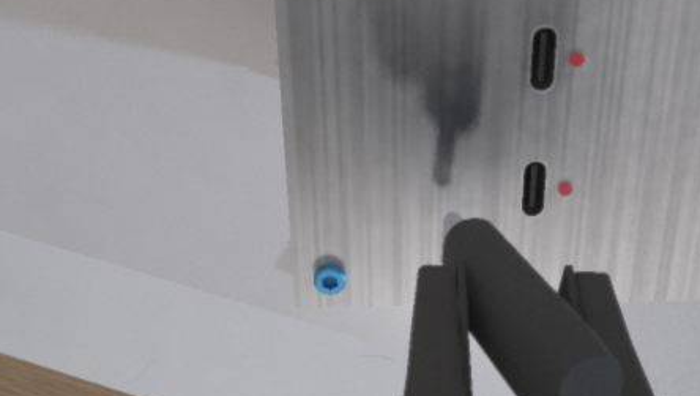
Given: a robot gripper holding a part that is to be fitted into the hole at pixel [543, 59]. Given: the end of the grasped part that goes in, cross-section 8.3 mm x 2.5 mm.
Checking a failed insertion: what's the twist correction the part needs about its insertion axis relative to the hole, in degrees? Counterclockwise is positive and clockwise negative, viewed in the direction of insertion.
4°

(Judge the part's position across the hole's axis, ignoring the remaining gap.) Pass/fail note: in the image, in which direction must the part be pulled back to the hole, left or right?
Right

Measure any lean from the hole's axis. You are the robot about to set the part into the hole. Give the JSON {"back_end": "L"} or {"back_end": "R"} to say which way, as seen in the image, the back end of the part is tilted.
{"back_end": "R"}

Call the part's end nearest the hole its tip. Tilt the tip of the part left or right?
Right

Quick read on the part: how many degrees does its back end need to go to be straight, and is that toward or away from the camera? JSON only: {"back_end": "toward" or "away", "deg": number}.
{"back_end": "away", "deg": 4}

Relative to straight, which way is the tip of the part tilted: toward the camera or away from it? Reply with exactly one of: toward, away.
away

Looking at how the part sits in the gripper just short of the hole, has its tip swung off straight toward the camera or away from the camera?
Its tip has swung 4° away from the camera.

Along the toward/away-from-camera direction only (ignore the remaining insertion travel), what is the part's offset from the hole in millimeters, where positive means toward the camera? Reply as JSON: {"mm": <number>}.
{"mm": -20.4}
